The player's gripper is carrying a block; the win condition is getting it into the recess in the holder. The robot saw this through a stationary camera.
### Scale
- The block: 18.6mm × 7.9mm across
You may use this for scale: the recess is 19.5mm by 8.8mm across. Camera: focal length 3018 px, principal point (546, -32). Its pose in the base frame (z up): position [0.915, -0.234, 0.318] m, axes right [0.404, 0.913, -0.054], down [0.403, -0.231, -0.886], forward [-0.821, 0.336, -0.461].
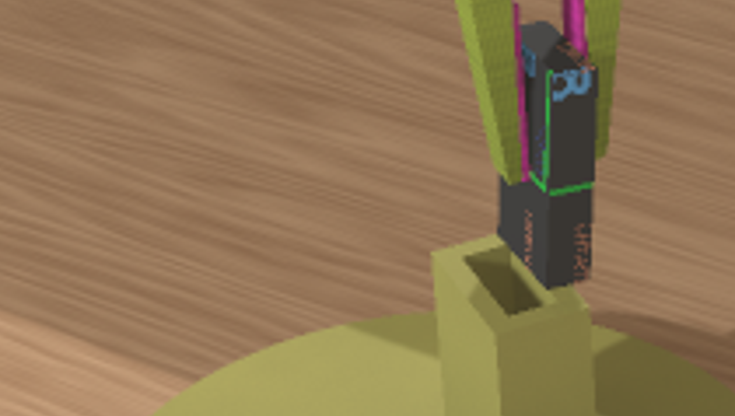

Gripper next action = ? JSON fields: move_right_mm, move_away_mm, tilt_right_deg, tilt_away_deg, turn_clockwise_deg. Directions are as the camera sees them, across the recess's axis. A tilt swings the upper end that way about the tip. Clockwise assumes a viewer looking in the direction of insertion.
{"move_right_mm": -5.7, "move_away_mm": -2.0, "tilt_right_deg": -5, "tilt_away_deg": -2, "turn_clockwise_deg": 1}
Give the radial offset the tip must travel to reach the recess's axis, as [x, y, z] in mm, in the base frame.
[-0.2, -6.1, 0.0]
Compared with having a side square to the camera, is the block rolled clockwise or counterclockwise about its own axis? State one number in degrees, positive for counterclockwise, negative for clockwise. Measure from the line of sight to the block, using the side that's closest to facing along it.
26
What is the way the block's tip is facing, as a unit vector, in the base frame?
[0.01, -0.09, -1.00]
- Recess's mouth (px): (509, 279)
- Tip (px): (543, 259)
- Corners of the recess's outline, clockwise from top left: (461, 257), (510, 243), (558, 301), (508, 316)
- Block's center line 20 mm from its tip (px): (546, 151)
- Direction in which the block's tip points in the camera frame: [-0.03, 0.91, 0.42]
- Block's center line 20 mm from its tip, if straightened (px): (536, 154)
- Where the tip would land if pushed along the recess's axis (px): (543, 270)
